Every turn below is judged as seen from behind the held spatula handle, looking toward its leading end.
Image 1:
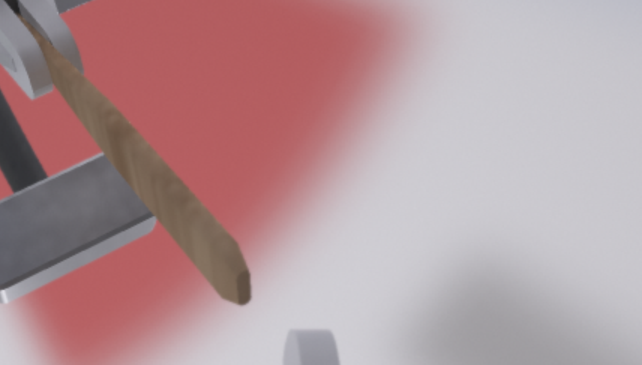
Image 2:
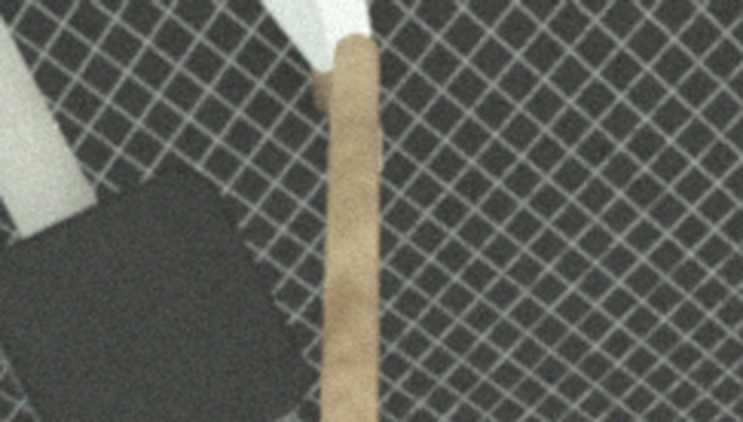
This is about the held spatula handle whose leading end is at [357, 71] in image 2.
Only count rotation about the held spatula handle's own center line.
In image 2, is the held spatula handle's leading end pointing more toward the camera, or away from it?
Away
